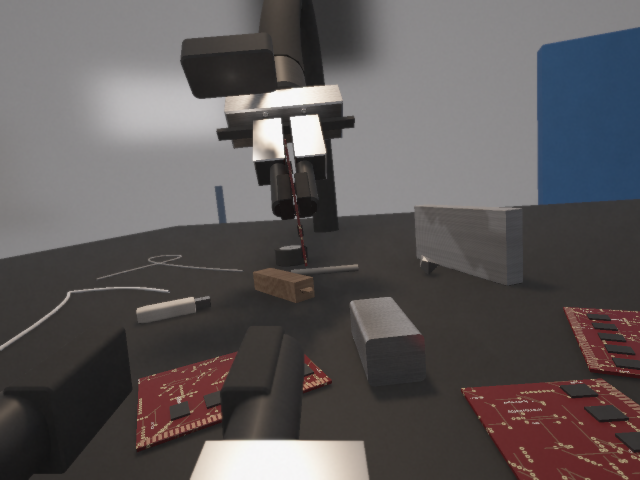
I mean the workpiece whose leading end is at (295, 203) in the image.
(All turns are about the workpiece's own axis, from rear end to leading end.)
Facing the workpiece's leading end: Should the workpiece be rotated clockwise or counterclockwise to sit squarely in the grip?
Clockwise
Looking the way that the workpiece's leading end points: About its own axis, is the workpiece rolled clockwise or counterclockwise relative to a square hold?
Clockwise
